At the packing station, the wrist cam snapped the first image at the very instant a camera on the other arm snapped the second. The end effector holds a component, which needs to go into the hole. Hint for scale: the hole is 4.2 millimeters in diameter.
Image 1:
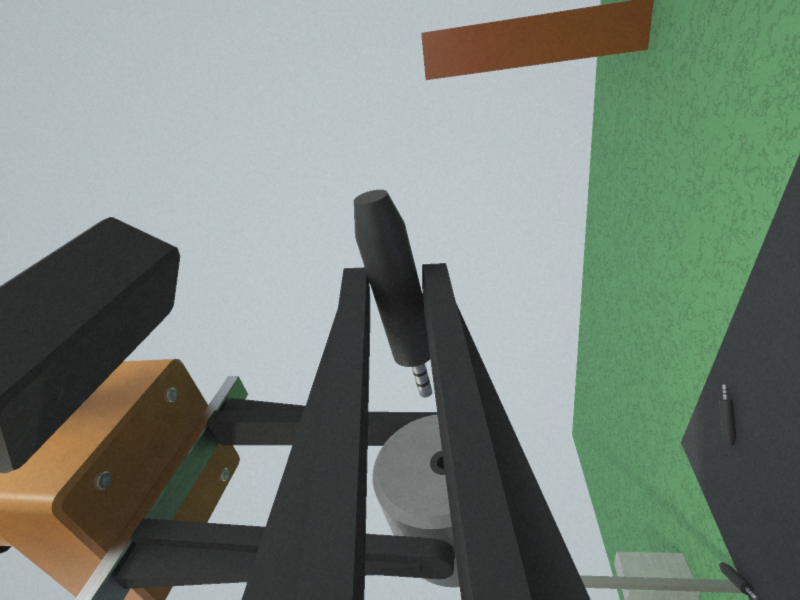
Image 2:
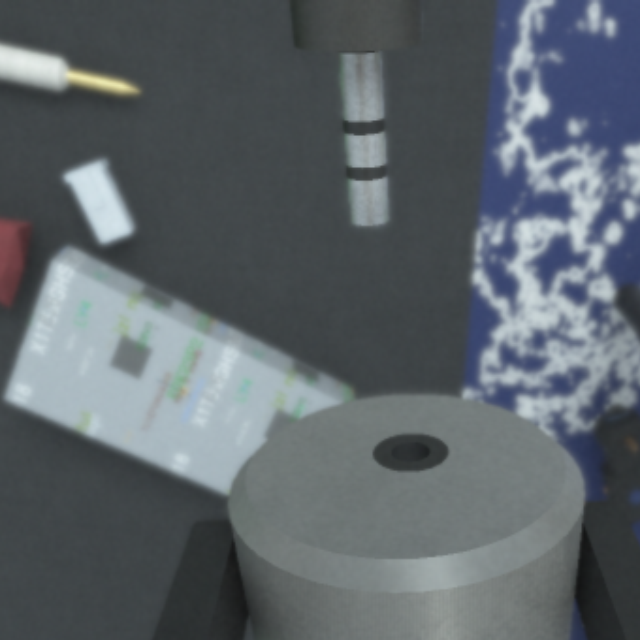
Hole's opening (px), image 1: (444, 462)
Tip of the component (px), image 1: (426, 394)
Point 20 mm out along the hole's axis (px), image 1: (430, 412)
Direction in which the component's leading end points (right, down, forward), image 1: [0.23, 0.81, 0.54]
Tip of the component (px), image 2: (370, 226)
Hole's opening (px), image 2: (410, 452)
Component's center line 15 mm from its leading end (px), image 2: (357, 28)
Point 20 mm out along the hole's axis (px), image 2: (403, 262)
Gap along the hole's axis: 23.5 mm
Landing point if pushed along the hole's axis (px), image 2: (384, 456)
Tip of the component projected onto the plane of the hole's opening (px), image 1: (443, 453)
